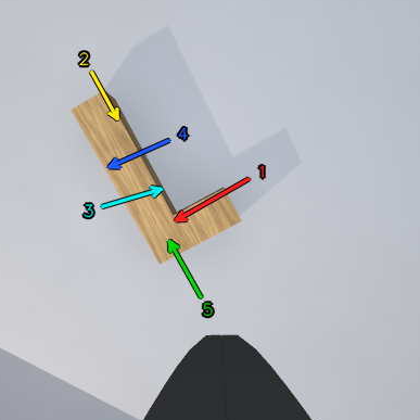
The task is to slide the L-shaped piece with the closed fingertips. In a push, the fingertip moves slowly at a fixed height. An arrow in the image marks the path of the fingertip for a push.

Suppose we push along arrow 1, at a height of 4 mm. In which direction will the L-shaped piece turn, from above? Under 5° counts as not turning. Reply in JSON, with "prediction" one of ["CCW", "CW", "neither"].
{"prediction": "CW"}
